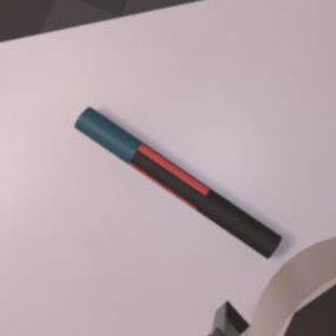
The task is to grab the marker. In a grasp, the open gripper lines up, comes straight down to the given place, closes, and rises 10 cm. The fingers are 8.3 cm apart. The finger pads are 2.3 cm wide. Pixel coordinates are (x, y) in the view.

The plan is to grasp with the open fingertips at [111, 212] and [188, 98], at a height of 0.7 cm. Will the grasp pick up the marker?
Yes.
